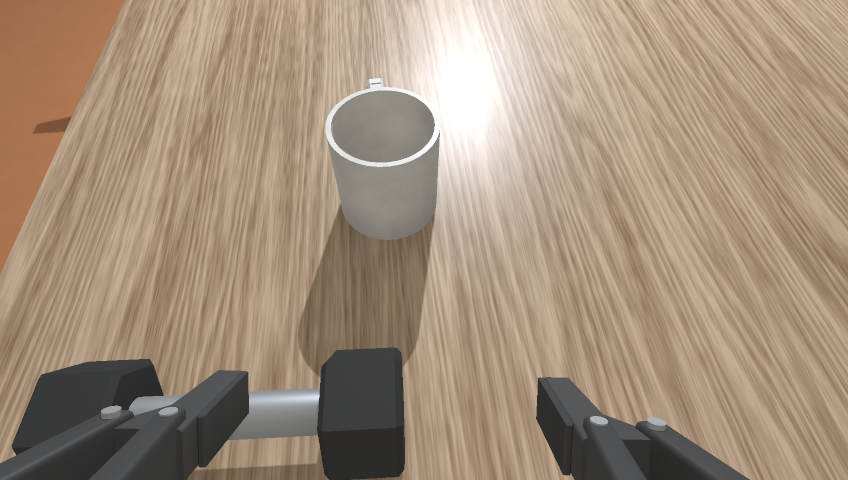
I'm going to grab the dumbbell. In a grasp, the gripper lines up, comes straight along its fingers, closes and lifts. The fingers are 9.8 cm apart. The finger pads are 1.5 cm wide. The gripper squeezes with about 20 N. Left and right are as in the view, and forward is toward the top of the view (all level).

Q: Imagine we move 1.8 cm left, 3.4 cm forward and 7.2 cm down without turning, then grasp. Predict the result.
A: It slips out of the fingers as they lift.

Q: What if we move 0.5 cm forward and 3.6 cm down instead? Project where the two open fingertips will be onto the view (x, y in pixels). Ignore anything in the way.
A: (277, 405) and (516, 410)

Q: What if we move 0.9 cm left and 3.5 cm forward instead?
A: (245, 300) and (502, 305)

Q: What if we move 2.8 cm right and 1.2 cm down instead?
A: (335, 402) and (606, 407)
